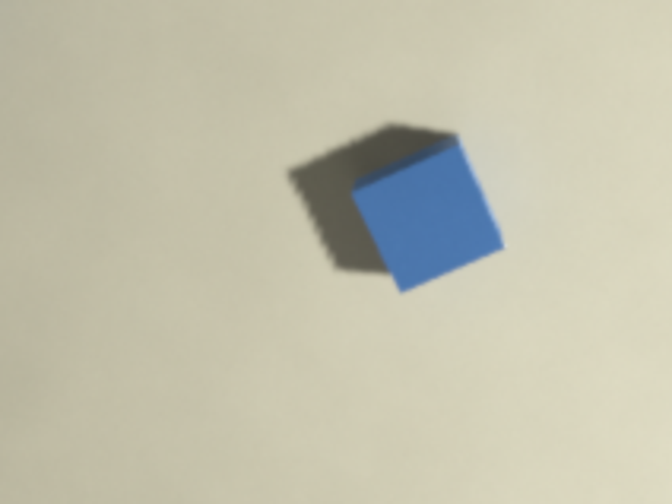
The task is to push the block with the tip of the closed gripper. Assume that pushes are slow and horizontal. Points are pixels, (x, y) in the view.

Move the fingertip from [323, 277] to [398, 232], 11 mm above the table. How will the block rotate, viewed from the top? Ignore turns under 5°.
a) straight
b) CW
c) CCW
a
